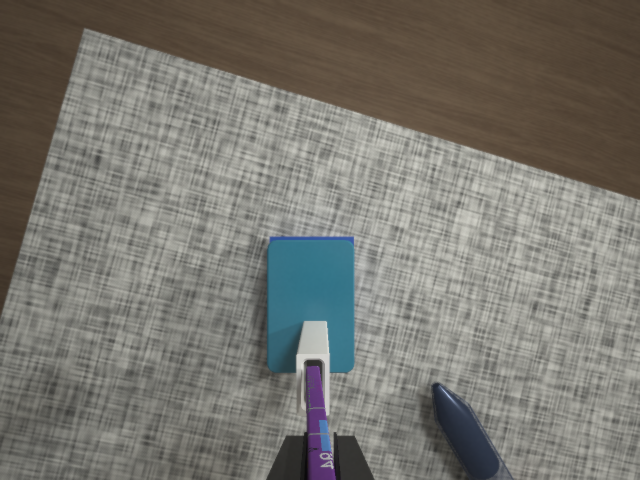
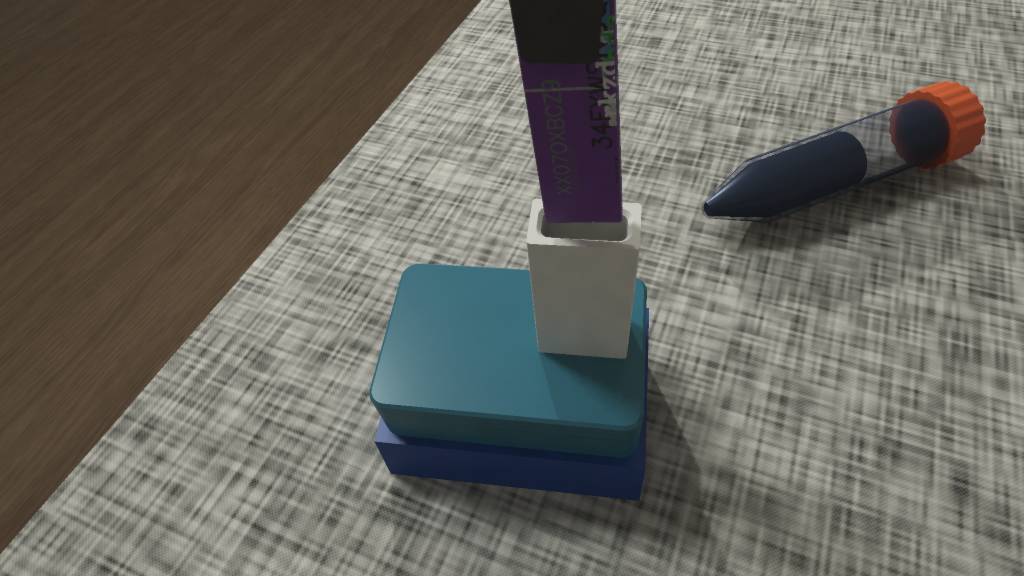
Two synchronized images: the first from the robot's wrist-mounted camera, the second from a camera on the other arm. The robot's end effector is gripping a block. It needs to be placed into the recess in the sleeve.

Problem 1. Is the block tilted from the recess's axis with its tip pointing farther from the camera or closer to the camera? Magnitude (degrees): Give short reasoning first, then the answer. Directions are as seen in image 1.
If it were straight, the block would be seen about 26° from end-on
It's seen about 22° from end-on
Its tail end leans 26 - 22 = 4° closer to the camera, so its tip points farther from the camera
=> 4° farther
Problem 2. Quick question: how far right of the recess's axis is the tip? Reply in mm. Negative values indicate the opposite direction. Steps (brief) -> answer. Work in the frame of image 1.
Tip at [312, 388], recess at [312, 384]
Gap along the axis ≈ 2.9 mm
Pushed straight in, it lands at [312, 384]
Its miss has a component of 0.1 px right
Scale that way ≈ 2.53 px/mm
Offset = 0.1 / 2.53 = 0.0 mm
=> 0.0
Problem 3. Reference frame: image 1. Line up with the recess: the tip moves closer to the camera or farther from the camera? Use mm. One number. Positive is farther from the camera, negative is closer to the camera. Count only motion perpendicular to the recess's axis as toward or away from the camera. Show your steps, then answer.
Image 1: tip at [312, 388], recess at [312, 384]
Image 2: tip at [584, 214], recess at [584, 223]
Let g be the gap along the axis, d the offset away from image 1's camera, and s the offset to the right in image 1
s ≈ 0.0 mm
In image 1 it looks 1.2 mm out along the axis: 0.43 g + 0.9 d = 1.2
In image 2 it looks 1.9 mm out along the axis: 0.64 g - 0.09 d + 0.76 s = 1.9
Solving: g = 3.0 mm, d = -0.1 mm
=> +0.1
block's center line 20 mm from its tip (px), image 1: [314, 414]
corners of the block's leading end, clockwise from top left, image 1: [306, 366], [319, 366], [319, 410], [306, 410]
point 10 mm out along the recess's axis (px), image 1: [312, 398]
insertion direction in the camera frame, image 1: [0.00, 0.00, 1.00]
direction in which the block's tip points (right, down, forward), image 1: [-0.05, 0.08, 1.00]
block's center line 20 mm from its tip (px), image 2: [576, 142]
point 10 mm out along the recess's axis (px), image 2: [584, 192]
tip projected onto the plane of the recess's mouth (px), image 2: [583, 223]
